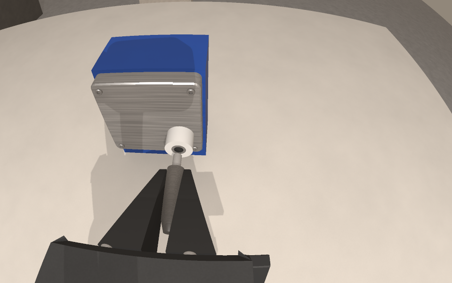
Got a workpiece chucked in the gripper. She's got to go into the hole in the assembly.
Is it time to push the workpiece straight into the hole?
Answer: Yes. It's lined up and straight, so push it straight in.
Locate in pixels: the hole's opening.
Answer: (178, 149)
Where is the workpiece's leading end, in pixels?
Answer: (177, 154)
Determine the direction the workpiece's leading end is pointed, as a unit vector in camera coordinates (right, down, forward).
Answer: [0.00, -0.81, 0.59]
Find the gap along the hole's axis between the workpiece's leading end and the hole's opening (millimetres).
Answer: 4 mm
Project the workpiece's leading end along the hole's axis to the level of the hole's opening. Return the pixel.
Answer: (178, 149)
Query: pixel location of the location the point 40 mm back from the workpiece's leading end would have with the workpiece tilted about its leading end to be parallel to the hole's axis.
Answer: (171, 213)
